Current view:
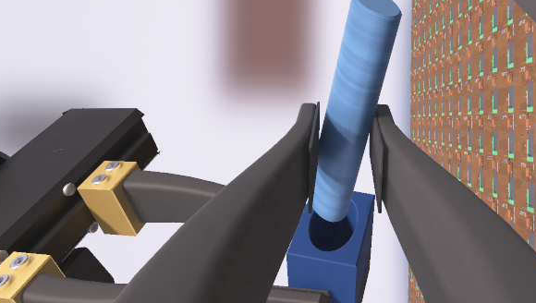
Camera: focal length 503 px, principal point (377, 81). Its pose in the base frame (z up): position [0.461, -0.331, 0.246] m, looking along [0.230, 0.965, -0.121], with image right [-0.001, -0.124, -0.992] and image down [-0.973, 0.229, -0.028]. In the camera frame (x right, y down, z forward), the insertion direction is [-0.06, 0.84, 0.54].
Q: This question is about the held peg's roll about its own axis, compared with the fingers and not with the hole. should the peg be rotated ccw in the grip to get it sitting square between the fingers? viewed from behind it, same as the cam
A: no

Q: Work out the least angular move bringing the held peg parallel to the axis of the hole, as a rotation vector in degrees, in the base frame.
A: [-8, -8, -6]

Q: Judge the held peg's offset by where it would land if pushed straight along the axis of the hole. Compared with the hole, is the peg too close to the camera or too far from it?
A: Too close

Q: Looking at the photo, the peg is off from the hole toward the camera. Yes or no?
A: Yes

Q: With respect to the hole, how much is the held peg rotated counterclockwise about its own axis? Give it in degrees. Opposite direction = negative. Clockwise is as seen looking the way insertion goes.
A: +23

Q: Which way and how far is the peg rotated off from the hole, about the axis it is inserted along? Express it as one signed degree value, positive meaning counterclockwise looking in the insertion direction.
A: +23°

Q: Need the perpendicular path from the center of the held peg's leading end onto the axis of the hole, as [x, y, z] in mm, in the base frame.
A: [4.4, 4.1, -2.0]

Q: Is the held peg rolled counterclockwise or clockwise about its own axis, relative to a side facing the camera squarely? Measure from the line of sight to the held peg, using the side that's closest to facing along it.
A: counterclockwise

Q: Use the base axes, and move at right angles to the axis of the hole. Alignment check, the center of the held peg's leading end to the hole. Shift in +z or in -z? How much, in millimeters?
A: -z, 2.0 mm

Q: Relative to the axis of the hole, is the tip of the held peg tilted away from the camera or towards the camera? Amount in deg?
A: towards, 6 degrees

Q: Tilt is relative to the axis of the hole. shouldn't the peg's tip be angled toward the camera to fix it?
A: no

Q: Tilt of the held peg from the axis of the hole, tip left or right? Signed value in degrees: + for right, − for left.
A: -11

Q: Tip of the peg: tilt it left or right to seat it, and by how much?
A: Right by 11°

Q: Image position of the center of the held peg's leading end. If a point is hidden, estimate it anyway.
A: (327, 199)

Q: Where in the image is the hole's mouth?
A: (333, 221)

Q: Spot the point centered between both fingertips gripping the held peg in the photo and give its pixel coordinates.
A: (344, 127)

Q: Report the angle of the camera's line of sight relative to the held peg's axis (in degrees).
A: 51 degrees

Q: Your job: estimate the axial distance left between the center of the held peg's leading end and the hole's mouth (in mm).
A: 15.9 mm

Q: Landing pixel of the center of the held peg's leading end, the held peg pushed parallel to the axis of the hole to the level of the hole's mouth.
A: (327, 237)

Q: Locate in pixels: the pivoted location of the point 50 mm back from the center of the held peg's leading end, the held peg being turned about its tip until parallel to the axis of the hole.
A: (328, 43)
